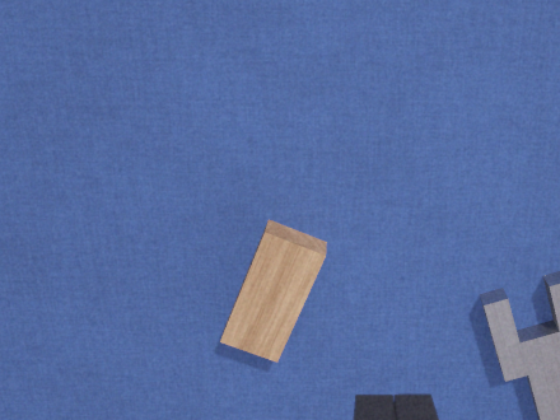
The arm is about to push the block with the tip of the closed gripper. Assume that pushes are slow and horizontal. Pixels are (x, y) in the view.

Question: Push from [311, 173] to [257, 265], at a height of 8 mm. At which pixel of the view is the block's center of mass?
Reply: [273, 292]

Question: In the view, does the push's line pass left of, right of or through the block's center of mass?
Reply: Left of it

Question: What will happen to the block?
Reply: It slides, and turns counterclockwise by about 25° (seen from above).
